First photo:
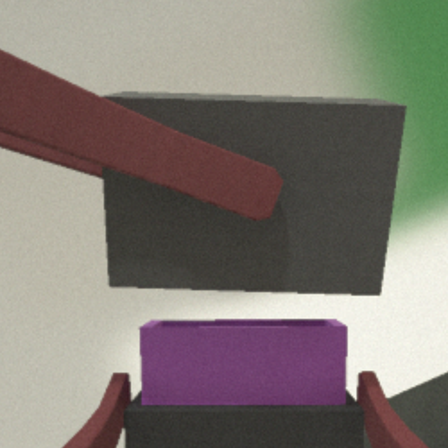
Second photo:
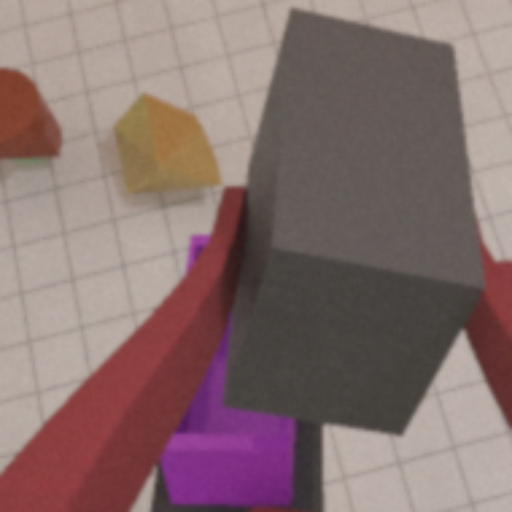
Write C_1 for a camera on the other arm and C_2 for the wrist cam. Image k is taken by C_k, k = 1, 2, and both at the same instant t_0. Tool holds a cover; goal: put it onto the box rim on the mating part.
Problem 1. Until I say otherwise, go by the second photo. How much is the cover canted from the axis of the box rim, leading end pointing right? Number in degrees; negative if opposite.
-15
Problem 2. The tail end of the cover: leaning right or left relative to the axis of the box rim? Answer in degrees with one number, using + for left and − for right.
-15
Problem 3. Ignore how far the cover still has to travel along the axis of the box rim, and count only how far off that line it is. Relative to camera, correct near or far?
Far
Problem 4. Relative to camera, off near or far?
Near
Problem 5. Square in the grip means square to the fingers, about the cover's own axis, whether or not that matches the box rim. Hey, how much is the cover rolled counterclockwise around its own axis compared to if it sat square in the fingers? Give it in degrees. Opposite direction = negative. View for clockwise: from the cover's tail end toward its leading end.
0
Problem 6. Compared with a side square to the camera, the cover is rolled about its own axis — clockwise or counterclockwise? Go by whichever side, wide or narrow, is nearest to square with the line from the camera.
counterclockwise
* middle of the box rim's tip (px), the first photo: (243, 322)
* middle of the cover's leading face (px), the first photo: (244, 272)
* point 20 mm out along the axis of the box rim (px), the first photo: (242, 227)
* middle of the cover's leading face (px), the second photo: (316, 288)
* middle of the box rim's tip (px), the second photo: (234, 332)
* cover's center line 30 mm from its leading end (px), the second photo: (374, 137)
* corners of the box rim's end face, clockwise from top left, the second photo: (190, 234), (299, 235), (287, 451), (157, 449)
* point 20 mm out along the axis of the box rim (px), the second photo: (224, 247)
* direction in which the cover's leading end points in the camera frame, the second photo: [-0.24, 0.67, 0.70]
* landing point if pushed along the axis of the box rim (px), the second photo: (317, 332)
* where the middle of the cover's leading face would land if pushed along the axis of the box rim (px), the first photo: (244, 328)
